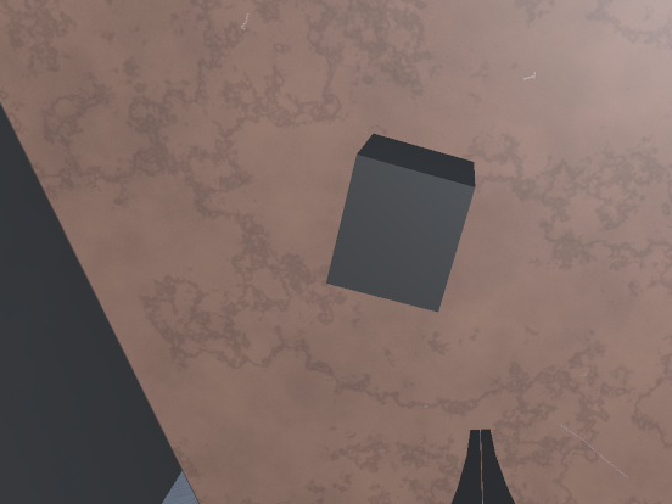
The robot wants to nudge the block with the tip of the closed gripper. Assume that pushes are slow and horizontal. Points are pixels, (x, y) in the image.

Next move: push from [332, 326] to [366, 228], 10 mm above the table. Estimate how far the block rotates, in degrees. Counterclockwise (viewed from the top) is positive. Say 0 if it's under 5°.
-14
